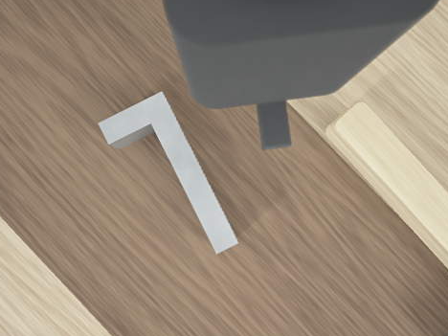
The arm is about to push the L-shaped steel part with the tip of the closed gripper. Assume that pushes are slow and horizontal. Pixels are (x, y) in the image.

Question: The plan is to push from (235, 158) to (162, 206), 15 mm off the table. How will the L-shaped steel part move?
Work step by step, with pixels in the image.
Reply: In the image, it goes mostly left.
The center of mass is at (177, 162).
The push's line passes below the center of mass.
Pushing left, below the center of mass, turns it clockwise.
Answer: It slides, and turns clockwise by about 40° (seen from above).
